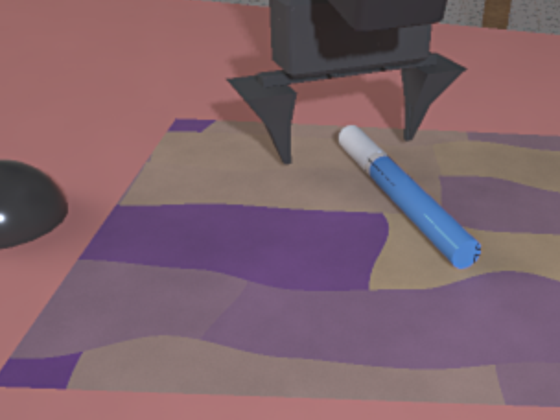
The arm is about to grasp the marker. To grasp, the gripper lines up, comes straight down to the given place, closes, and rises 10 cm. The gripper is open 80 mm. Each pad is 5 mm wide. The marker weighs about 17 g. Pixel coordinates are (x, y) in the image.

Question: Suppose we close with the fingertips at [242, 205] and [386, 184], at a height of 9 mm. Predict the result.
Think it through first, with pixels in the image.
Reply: Way in: a finger hits the marker at [391, 172].
Answer: A finger hits the marker on the way in.
